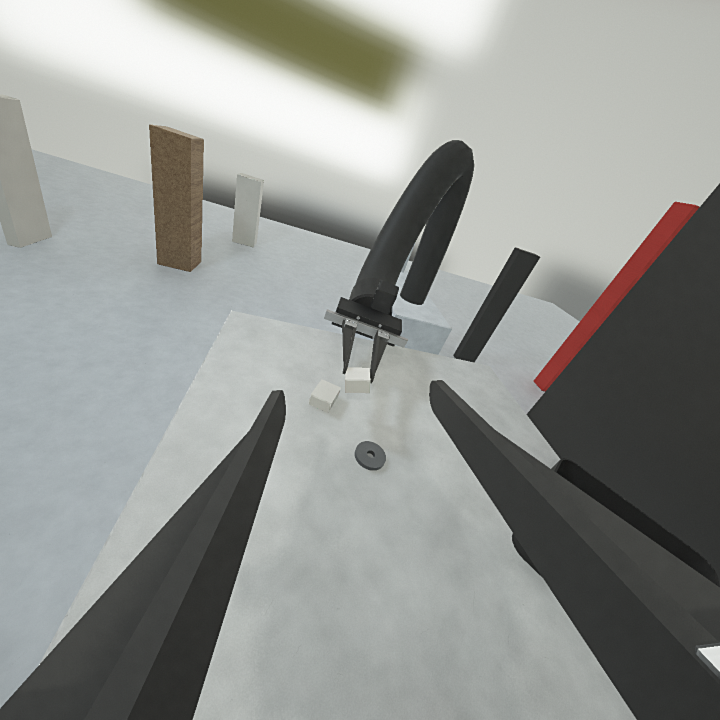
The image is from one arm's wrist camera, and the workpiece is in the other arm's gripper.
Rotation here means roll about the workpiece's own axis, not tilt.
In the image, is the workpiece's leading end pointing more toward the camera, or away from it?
toward
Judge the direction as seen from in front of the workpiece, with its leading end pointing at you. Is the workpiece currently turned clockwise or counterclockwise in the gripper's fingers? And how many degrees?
18.9 degrees counterclockwise
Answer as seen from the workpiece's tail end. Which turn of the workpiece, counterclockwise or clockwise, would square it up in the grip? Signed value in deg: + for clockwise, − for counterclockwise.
-18.9
